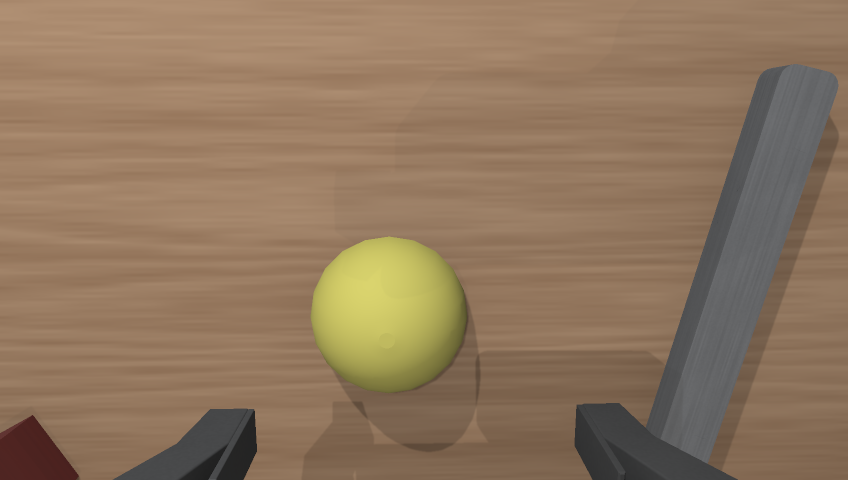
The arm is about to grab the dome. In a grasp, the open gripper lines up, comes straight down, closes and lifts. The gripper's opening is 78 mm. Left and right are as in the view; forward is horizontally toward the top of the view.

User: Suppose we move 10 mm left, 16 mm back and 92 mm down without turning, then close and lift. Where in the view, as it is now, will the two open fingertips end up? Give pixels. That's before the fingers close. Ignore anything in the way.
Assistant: (293, 348) and (484, 346)

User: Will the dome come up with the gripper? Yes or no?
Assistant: No

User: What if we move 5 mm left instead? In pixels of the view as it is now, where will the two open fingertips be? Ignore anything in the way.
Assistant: (236, 430) and (555, 425)

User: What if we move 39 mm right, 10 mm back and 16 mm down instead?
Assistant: (417, 432) and (696, 428)
